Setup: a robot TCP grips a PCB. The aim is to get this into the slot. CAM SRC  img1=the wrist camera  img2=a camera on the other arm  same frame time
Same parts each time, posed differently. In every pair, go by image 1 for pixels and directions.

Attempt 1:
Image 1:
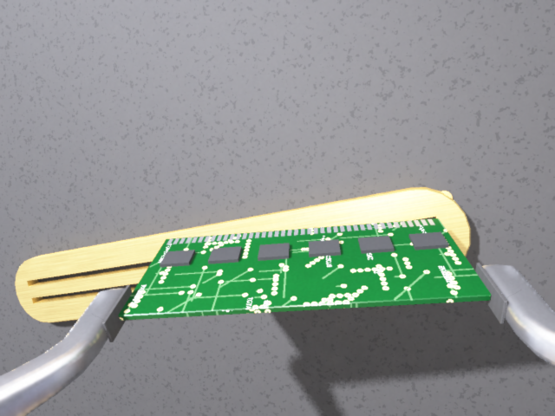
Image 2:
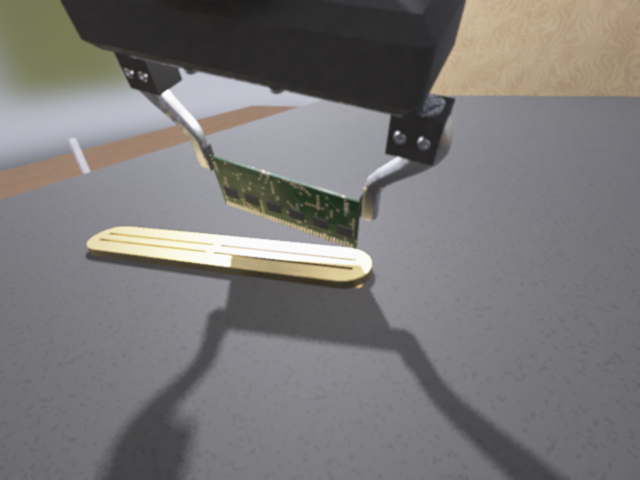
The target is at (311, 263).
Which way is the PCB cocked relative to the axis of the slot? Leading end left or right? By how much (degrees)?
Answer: 13° left
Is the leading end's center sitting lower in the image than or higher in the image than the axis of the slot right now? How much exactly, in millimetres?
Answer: 15 mm higher
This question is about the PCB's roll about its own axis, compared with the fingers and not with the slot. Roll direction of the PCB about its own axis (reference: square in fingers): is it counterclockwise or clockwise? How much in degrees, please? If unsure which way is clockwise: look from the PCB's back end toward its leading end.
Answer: 0°

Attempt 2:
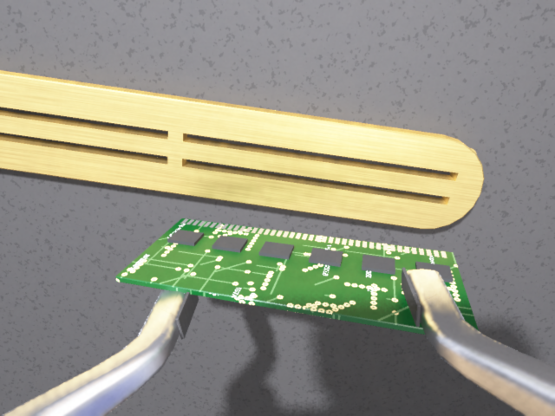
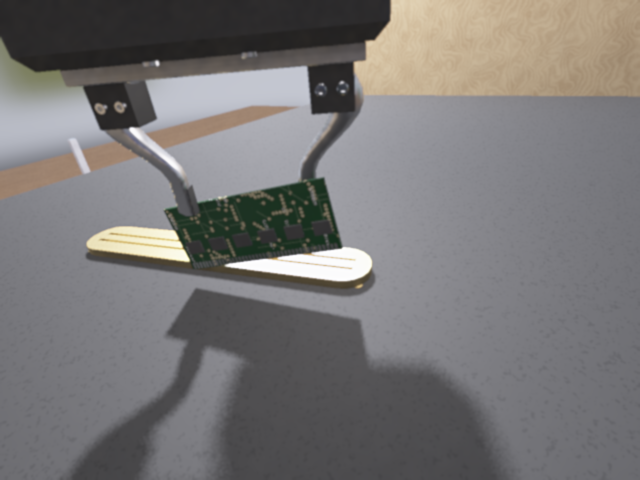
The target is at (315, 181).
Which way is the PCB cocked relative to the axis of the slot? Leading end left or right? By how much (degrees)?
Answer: 11° right
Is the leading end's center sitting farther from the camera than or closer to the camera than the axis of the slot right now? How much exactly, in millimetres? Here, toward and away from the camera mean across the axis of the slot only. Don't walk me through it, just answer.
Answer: 14 mm farther
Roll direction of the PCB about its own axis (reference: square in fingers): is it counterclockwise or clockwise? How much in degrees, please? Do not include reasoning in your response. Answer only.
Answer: 8° clockwise

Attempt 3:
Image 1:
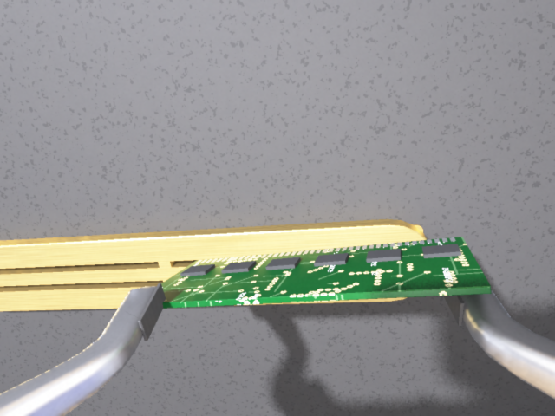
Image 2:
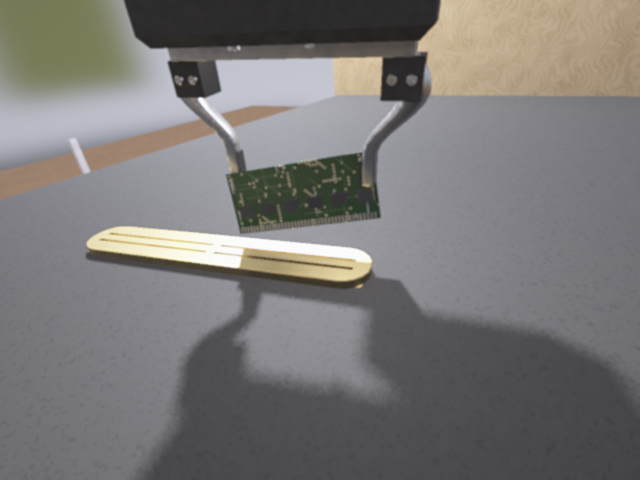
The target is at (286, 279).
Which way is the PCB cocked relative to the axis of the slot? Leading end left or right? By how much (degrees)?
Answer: 12° right
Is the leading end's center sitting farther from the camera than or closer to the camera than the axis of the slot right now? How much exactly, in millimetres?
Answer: 20 mm closer
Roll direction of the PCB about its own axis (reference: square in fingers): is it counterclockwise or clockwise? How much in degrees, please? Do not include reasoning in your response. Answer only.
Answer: 5° counterclockwise
